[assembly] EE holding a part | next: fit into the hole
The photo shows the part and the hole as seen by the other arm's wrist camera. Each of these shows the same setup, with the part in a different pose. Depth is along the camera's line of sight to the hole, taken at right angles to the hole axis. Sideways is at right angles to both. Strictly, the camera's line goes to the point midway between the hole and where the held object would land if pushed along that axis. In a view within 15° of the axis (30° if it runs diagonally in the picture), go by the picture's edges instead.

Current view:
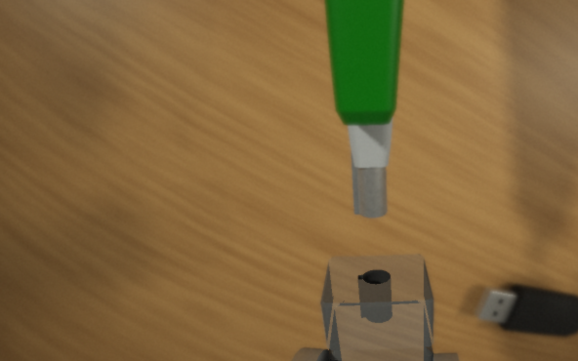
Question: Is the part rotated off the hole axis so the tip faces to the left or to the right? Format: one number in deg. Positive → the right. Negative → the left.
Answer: 0
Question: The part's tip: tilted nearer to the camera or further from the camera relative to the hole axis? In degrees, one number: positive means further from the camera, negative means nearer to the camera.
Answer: 0
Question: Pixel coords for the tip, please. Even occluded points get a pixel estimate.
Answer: (373, 212)
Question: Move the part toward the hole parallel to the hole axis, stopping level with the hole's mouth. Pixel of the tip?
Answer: (376, 276)

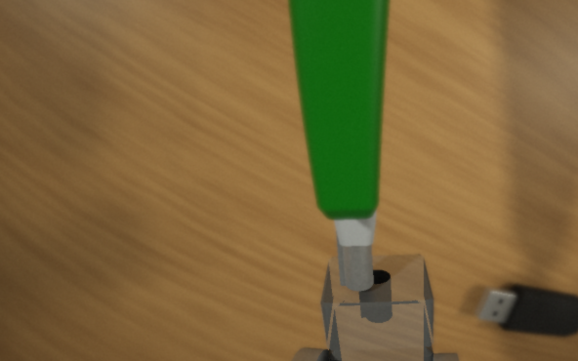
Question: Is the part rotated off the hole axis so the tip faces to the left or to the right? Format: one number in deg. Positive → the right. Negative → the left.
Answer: -1
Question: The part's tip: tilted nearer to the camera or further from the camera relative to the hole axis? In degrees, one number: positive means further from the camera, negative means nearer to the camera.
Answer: 0
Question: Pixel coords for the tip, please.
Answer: (359, 283)
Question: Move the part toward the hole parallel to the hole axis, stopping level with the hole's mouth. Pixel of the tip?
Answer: (359, 289)

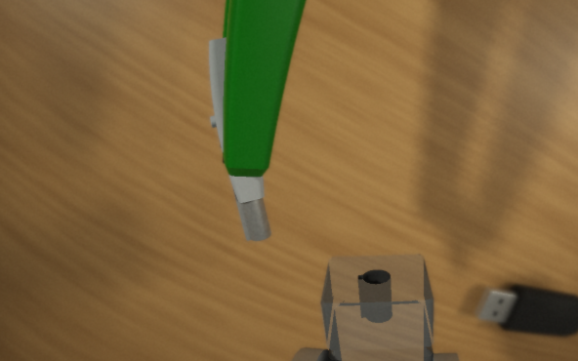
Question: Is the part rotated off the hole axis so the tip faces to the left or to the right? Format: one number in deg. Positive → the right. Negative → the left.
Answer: 6
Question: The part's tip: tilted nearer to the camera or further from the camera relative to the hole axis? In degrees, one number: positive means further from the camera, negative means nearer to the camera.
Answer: -2
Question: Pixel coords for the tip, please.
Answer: (260, 236)
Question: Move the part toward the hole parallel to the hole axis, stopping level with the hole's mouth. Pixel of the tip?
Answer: (262, 248)

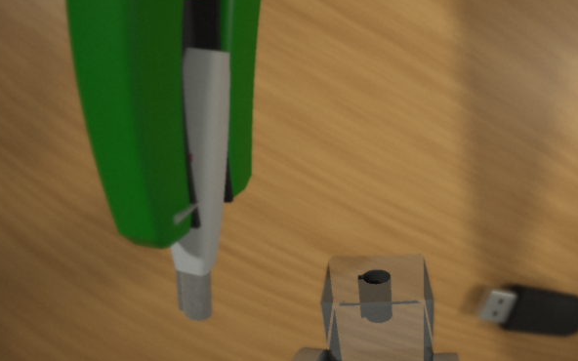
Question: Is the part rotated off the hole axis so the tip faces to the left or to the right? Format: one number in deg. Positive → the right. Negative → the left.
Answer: -11
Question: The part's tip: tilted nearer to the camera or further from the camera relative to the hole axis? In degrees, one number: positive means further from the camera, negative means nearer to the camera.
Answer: -1
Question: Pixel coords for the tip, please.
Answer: (198, 312)
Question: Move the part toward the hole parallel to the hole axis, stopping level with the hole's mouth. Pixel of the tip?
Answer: (199, 317)

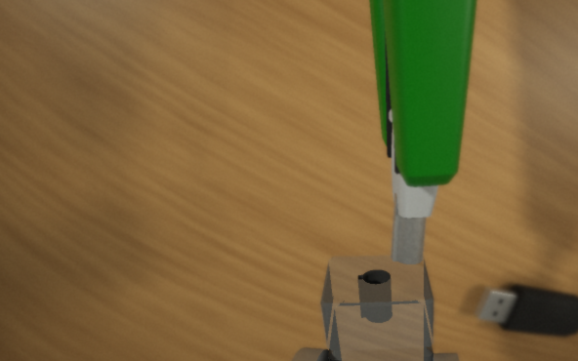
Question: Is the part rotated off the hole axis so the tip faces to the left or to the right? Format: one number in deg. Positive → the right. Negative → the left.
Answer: -5
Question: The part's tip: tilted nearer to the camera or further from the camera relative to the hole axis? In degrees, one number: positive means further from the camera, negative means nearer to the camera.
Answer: -5
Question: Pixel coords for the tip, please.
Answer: (409, 259)
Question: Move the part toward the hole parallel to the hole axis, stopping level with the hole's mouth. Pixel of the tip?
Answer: (409, 276)

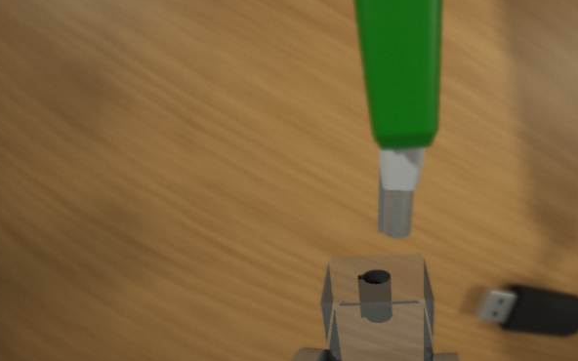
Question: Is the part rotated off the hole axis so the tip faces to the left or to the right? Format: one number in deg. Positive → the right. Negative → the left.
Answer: -4
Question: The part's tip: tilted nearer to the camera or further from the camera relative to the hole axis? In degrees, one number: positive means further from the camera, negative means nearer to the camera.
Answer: 5
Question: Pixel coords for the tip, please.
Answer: (396, 231)
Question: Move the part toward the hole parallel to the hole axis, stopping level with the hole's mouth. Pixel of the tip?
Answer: (398, 281)

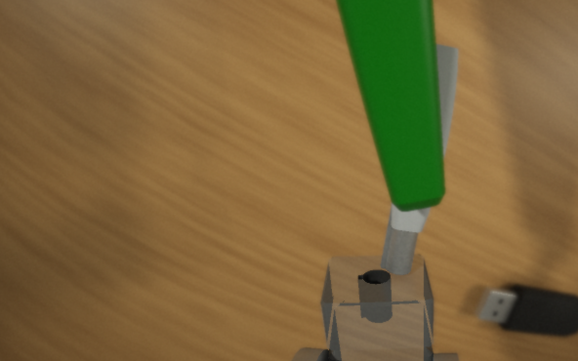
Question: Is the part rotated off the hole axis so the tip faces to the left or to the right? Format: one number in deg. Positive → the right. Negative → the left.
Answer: -11
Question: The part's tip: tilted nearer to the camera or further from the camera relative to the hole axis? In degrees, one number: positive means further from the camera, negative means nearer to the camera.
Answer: -3
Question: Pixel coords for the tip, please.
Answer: (397, 269)
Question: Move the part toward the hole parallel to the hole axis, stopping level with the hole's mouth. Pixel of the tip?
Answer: (397, 272)

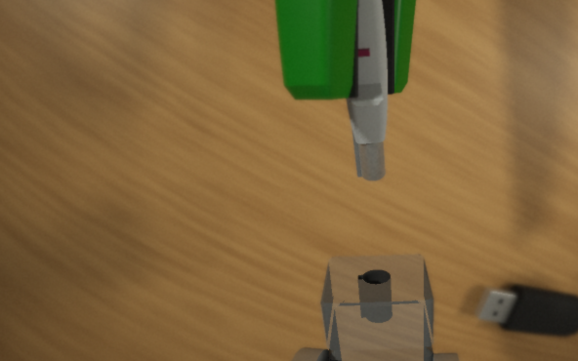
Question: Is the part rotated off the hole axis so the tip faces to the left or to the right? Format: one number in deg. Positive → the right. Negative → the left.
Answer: 3
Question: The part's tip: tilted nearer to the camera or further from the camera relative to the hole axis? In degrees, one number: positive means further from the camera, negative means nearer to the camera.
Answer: 18
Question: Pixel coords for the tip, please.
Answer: (373, 174)
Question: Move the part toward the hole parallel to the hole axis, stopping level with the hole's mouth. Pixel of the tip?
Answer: (376, 243)
